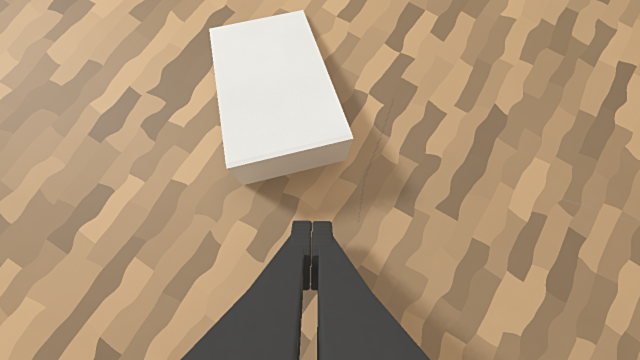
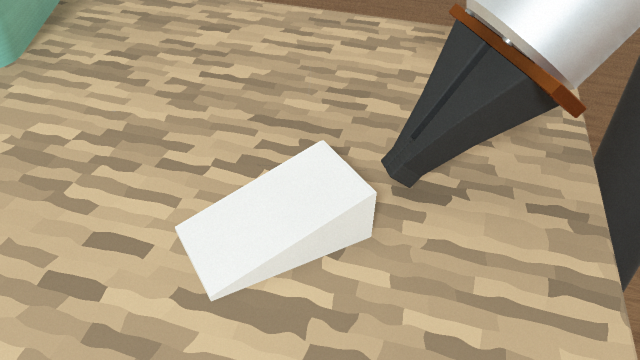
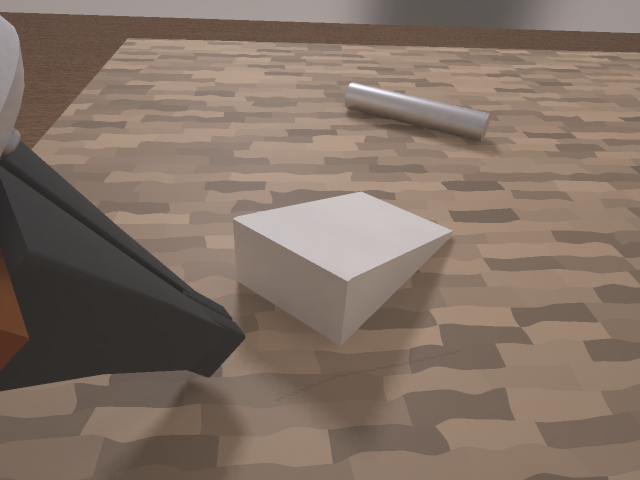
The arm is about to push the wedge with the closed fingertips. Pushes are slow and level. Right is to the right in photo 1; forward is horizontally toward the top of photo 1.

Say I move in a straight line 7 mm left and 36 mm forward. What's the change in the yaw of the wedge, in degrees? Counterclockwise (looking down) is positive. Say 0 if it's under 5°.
0

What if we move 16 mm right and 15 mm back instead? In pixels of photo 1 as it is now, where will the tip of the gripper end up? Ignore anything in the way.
(352, 276)
